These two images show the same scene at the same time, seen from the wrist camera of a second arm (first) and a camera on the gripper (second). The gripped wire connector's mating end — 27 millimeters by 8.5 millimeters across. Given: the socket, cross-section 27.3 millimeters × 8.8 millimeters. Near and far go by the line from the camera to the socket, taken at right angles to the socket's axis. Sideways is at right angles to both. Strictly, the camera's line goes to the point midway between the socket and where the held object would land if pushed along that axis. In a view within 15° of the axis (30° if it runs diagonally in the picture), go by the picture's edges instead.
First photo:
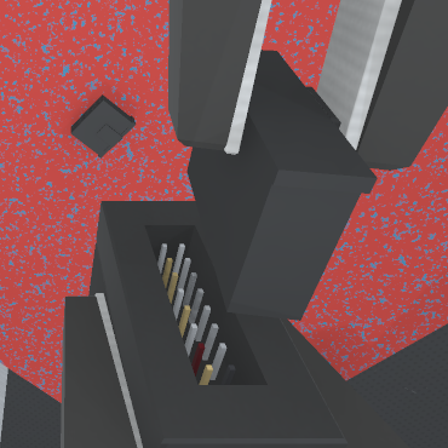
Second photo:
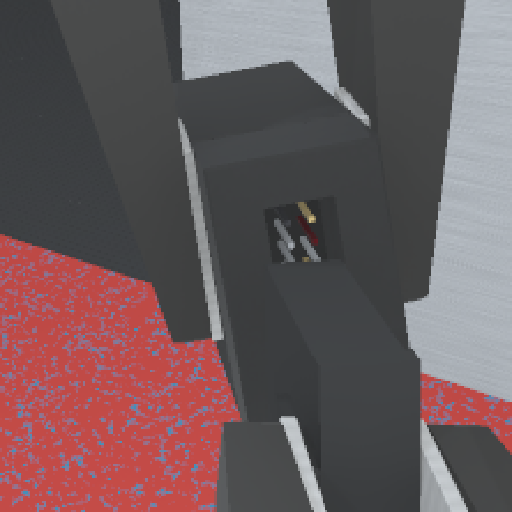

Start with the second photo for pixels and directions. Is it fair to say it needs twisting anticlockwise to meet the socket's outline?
Yes
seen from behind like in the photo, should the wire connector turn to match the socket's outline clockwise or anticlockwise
anticlockwise
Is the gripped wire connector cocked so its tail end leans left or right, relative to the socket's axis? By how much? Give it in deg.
0°
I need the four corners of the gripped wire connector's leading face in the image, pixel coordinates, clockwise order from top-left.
(263, 262), (339, 258), (340, 473), (268, 477)
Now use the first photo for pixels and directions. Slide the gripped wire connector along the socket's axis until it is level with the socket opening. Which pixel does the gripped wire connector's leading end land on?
(219, 278)
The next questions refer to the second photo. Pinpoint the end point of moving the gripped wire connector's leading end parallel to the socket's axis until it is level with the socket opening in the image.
(283, 329)
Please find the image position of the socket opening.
(315, 304)
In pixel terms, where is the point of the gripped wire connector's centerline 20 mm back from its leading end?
(359, 485)
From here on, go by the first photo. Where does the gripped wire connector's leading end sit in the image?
(233, 234)
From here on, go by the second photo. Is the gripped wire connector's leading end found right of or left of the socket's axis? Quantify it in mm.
left, 5.0 mm
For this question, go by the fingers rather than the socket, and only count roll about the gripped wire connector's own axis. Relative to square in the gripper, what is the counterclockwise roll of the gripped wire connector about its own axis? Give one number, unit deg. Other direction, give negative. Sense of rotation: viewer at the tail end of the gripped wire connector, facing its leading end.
+4
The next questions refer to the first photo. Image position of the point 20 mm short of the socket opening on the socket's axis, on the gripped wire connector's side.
(226, 190)
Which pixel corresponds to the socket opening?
(196, 292)
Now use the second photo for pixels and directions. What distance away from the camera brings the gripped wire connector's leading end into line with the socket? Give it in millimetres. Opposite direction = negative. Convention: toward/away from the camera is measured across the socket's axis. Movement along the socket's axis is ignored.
-1.1
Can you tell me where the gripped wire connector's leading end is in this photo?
(303, 370)
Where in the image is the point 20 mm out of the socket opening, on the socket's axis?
(369, 396)
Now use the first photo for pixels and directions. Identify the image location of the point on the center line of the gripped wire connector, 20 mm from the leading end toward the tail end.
(270, 120)
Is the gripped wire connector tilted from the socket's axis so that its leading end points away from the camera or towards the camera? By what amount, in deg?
0°
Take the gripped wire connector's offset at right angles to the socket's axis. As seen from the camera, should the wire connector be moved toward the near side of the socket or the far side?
near
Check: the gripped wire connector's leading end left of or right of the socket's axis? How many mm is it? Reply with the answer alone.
right, 2.5 mm
